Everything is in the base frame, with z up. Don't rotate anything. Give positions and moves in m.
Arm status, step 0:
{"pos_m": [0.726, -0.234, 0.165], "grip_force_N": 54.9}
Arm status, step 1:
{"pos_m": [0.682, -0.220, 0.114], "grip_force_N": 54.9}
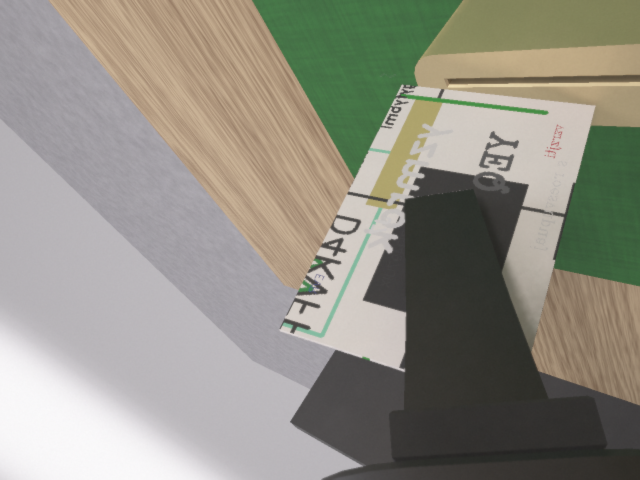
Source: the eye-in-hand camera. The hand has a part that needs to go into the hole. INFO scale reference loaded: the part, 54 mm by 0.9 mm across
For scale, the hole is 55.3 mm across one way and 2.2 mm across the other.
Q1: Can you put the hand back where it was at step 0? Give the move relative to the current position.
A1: [0.044, -0.014, 0.051]
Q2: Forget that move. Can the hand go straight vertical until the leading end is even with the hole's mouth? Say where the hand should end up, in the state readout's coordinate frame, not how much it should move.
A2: [0.682, -0.220, 0.110]
